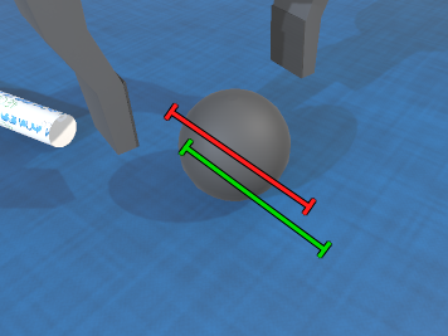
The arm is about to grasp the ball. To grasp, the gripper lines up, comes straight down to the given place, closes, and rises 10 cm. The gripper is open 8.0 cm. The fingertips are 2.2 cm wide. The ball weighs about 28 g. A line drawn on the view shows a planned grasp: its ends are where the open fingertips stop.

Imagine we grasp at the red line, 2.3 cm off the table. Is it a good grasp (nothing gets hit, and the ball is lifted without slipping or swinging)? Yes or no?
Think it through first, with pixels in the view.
Open fingertips: (171, 111) and (309, 206)
Way in: clear.
The fingers overlap it by 2.2 cm from their tips.
Width at the pads: 4.4 cm
Once gripped, the pads press on it about 5° from head-on.
Weight: about 28 g
Center of mass: (234, 144), 0.5 cm horizontally from the middle of where it's gripped
The pads can hold that.
Answer: Yes
